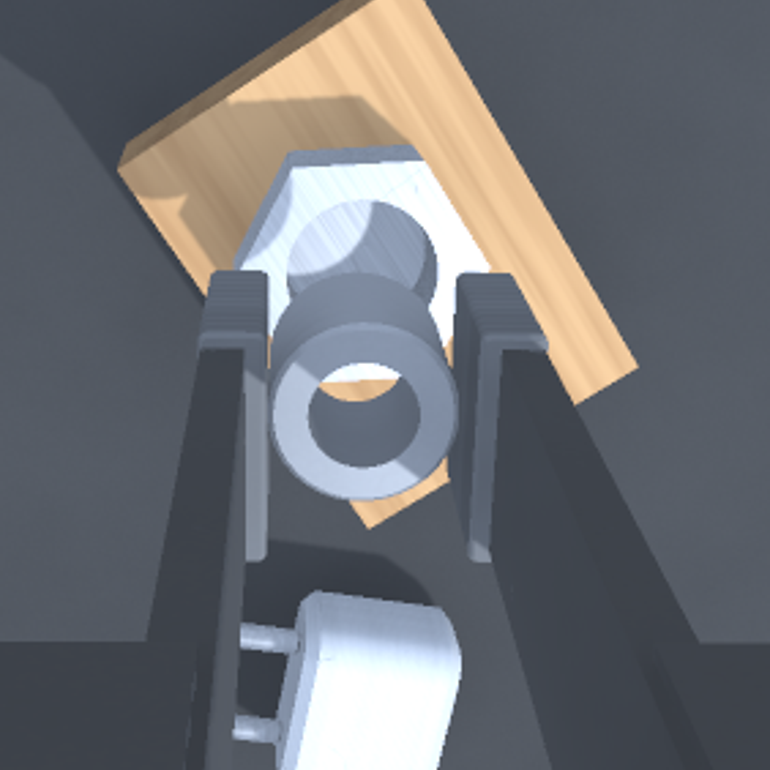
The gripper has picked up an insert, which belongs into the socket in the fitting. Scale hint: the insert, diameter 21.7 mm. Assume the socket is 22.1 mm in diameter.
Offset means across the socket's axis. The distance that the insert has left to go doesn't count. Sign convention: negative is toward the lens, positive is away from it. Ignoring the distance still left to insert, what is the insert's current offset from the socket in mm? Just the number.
1.7
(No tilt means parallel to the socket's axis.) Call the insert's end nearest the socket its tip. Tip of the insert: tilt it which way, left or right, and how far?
3° to the left
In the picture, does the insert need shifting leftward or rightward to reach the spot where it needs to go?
It needs shifting rightward.
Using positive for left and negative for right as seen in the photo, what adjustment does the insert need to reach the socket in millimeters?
-4.2 mm
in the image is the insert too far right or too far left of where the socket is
too far left
